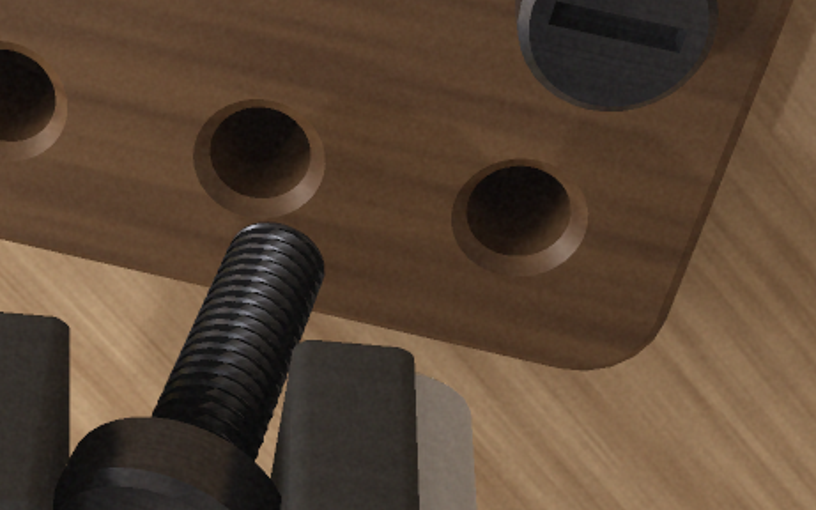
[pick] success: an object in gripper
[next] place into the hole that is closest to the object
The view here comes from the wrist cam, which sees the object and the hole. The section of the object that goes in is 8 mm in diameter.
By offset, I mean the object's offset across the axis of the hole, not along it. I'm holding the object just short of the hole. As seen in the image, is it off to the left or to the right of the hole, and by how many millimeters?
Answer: To the right, 3 mm

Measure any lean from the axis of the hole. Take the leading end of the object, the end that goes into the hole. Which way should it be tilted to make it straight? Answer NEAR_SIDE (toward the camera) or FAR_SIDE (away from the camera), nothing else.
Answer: FAR_SIDE

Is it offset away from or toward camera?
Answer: Toward

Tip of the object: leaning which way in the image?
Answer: Right

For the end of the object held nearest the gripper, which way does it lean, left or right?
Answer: left
